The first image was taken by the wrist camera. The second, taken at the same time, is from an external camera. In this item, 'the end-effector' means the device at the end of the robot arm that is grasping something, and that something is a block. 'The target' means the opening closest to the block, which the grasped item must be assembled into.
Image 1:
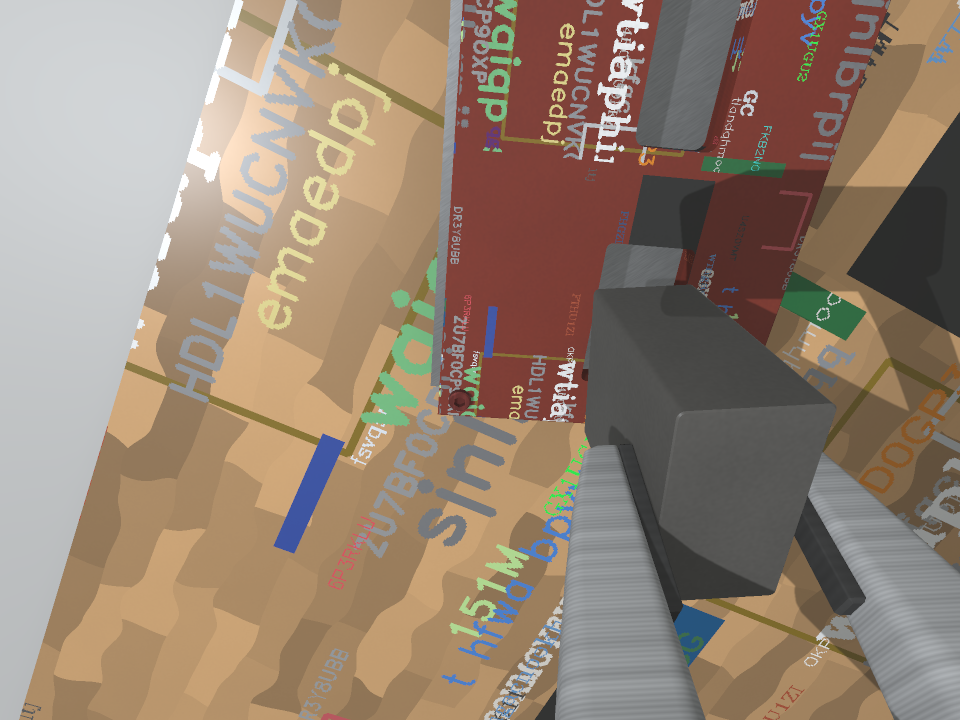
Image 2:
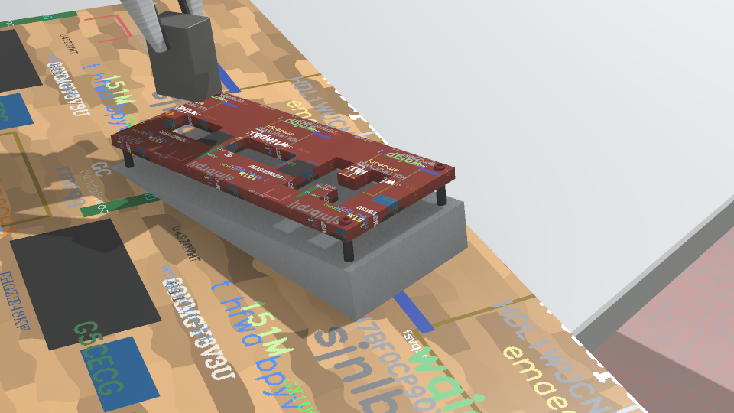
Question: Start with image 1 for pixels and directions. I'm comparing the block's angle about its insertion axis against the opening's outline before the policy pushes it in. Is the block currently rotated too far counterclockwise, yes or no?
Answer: Yes.

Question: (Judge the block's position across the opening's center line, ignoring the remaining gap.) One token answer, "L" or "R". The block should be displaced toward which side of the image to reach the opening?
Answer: R

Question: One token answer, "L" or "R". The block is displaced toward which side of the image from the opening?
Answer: L

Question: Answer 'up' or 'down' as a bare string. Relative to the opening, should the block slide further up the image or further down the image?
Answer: up

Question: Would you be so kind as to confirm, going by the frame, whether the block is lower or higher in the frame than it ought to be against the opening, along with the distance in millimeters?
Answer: Lower, 2.7 mm

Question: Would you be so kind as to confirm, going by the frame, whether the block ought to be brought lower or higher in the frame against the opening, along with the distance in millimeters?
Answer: Higher, 2.7 mm
